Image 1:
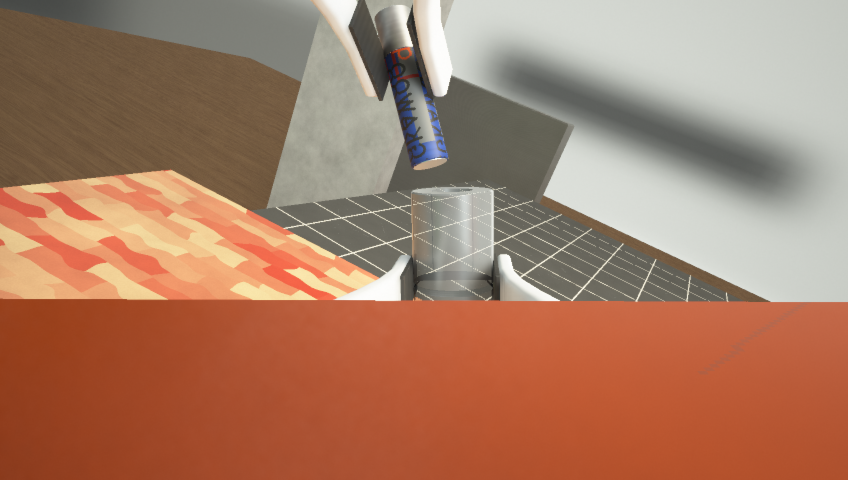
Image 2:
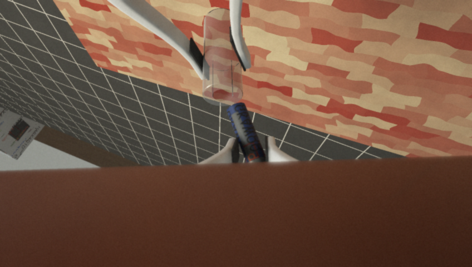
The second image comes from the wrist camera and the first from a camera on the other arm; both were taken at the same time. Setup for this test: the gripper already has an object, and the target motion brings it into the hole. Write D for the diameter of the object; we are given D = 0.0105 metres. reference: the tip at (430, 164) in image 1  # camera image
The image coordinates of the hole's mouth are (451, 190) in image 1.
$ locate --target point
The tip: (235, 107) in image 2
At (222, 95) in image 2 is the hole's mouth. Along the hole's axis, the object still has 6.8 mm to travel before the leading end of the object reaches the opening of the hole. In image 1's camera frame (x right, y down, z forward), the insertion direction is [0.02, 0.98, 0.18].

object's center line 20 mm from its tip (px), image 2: (248, 140)
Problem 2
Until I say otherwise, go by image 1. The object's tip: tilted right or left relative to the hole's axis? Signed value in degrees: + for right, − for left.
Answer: +13
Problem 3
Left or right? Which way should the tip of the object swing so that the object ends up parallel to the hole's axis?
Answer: left
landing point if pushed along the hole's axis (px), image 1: (430, 189)
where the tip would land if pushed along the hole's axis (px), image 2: (235, 96)
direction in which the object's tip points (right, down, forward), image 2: [-0.33, -0.89, 0.31]
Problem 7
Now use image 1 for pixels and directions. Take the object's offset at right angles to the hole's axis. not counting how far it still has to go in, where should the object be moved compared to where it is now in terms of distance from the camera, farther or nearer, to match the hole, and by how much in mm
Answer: nearer, 3.9 mm
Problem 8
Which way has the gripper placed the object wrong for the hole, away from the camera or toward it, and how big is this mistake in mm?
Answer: Away from the camera, 3.9 mm.
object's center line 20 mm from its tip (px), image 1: (412, 95)
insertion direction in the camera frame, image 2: [-0.04, -0.88, 0.47]
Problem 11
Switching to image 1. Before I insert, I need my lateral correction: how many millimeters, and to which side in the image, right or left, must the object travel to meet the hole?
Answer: 5.7 mm, right
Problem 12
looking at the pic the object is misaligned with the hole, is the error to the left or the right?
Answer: to the left
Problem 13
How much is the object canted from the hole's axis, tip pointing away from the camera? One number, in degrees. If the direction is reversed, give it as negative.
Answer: -15
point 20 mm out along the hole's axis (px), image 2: (223, 127)
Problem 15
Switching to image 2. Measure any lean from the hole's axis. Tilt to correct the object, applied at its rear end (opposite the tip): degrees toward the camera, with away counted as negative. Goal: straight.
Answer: 9°
